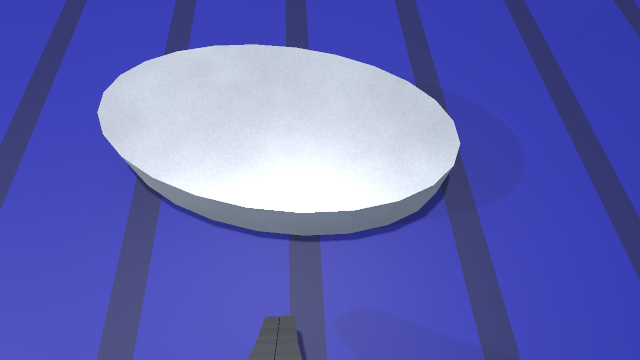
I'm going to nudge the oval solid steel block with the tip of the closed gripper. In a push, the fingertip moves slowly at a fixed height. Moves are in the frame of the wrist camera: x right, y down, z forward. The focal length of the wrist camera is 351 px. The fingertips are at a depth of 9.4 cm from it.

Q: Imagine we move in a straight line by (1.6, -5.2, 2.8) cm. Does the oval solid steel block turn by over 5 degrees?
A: Yes

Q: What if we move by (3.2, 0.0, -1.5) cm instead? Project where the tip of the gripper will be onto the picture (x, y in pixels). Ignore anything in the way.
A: (414, 349)
